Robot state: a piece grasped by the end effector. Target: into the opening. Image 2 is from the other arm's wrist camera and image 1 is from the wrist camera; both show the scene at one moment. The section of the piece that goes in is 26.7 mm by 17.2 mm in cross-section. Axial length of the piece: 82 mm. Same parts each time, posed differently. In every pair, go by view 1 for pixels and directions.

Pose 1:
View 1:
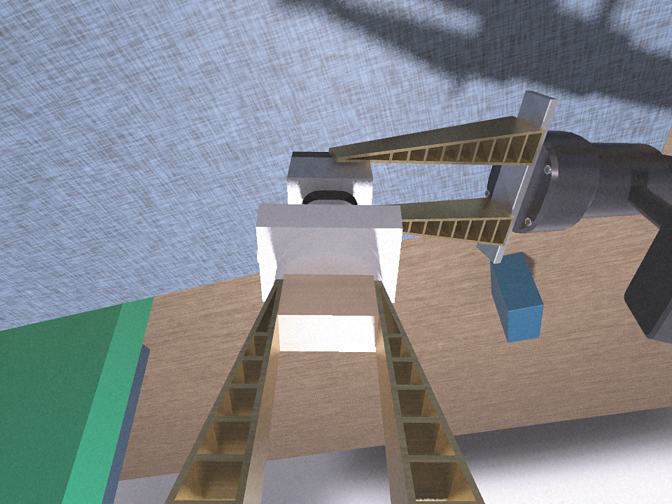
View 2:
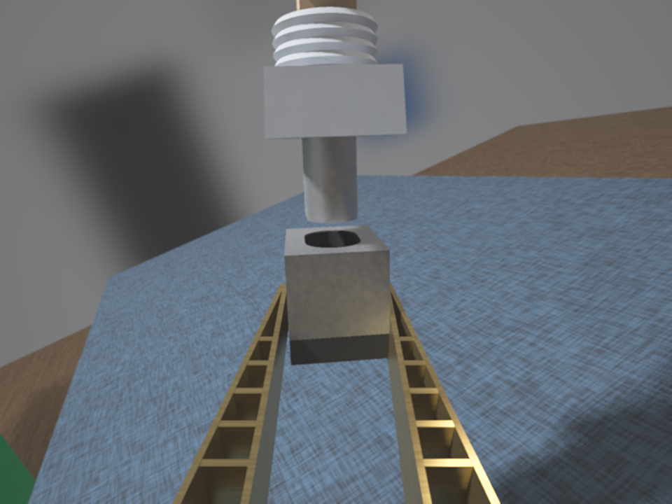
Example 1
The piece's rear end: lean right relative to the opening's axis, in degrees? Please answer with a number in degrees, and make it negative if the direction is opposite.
0

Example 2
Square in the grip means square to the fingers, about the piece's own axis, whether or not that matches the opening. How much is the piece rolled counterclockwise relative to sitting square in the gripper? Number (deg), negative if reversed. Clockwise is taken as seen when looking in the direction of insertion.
0

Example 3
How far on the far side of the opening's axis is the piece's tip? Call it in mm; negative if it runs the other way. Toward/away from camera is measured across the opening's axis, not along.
0.0

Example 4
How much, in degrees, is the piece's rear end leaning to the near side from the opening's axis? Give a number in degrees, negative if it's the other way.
0
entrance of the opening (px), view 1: [329, 207]

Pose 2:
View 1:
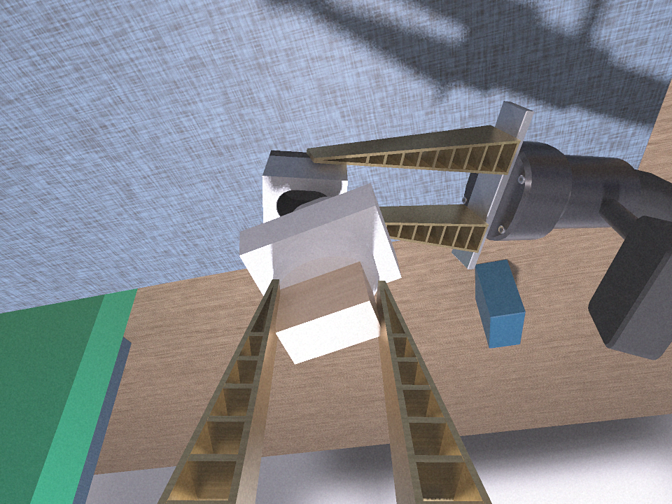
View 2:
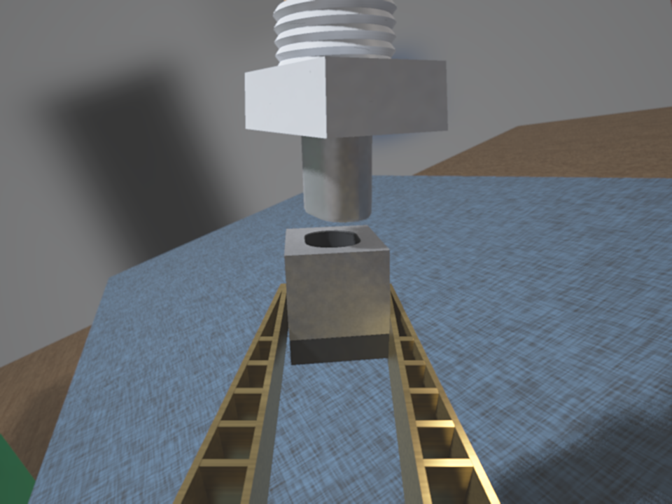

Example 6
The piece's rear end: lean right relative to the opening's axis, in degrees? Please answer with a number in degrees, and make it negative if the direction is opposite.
+5

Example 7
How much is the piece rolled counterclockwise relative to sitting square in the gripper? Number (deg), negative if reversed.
+21

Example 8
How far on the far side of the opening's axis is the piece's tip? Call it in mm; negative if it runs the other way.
-1.8
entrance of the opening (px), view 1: [304, 207]

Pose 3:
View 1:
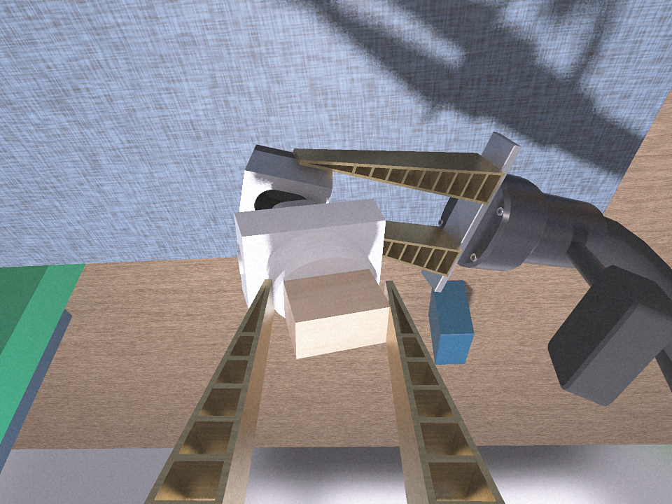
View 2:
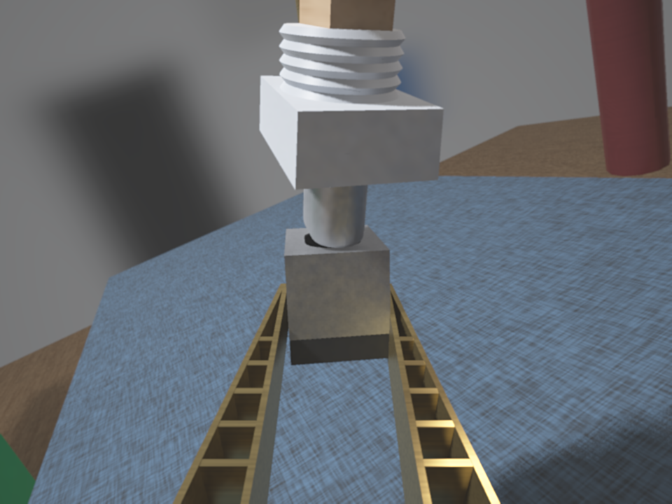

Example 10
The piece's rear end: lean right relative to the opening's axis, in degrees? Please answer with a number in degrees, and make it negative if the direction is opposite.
+15

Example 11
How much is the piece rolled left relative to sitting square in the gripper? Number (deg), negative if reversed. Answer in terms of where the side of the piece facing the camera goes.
-1

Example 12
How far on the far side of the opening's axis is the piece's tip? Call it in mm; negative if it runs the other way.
+0.1
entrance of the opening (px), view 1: [283, 209]

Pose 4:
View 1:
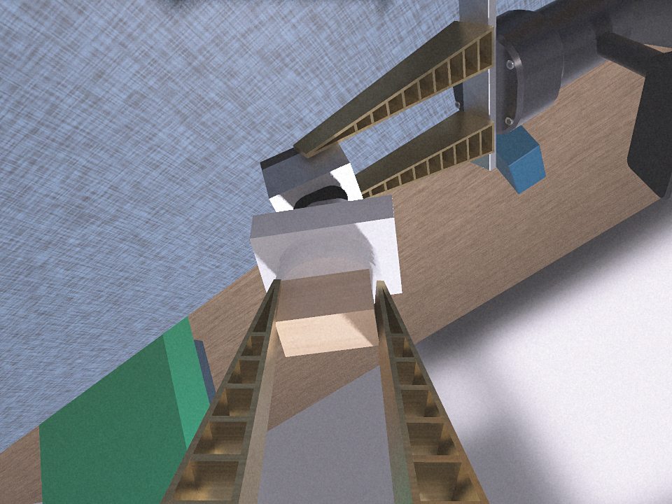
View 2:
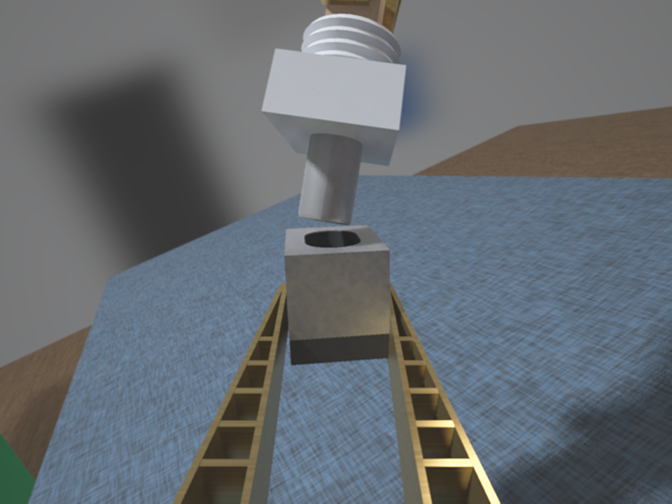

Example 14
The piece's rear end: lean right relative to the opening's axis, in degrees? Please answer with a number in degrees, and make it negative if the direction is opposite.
-11

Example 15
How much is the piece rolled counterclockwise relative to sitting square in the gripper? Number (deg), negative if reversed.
+10

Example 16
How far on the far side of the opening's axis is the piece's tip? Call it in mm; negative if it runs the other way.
+2.2

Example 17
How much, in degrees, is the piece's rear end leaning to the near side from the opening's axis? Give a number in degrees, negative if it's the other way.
+12
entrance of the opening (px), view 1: [320, 206]

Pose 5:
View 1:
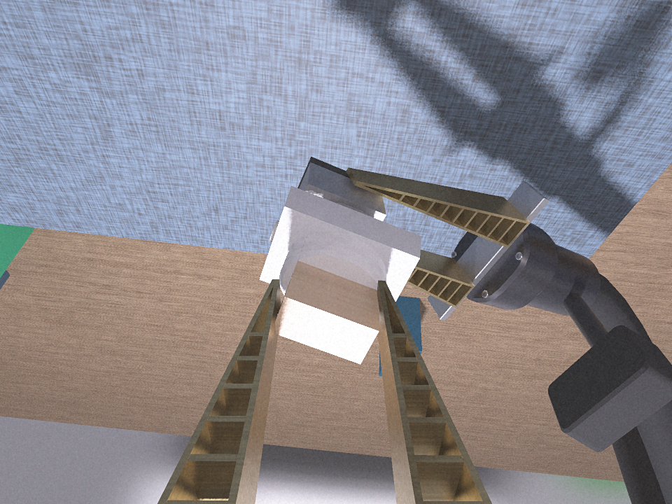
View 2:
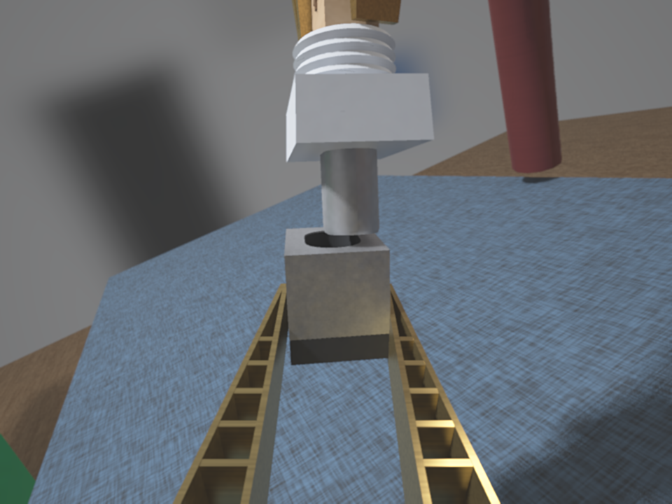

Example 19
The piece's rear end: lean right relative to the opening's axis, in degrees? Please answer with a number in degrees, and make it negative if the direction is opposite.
-7

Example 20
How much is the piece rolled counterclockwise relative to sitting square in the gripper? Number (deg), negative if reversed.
-19

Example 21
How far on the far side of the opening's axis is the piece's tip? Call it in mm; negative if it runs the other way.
-4.1

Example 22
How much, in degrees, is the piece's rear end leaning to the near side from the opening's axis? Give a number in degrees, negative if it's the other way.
+3
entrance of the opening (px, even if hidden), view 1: [334, 226]

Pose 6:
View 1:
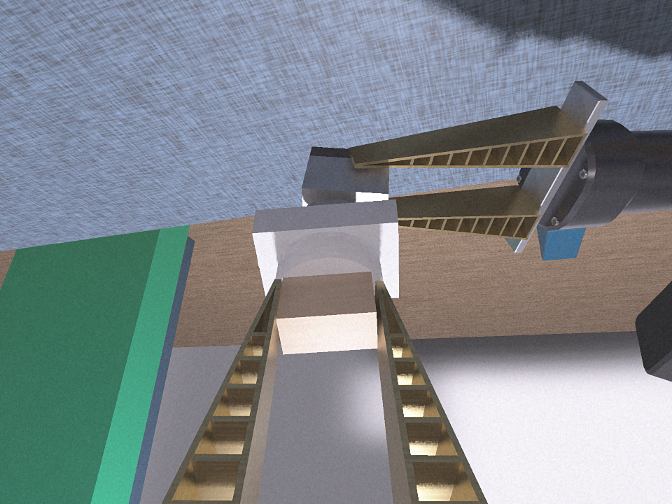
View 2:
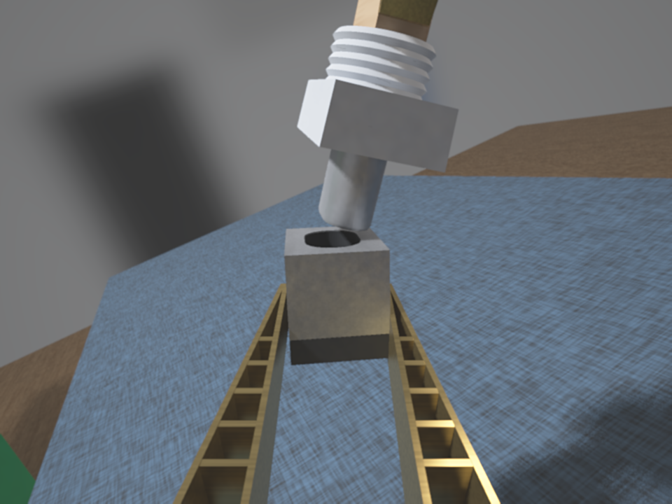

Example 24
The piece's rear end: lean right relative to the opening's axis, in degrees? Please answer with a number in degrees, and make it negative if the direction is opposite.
+4

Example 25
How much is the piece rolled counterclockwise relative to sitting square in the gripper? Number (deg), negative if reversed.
+6

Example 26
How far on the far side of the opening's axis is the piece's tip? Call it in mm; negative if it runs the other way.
-4.2

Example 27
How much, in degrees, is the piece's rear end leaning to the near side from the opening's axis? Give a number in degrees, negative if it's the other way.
+14
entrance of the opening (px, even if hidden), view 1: [344, 216]
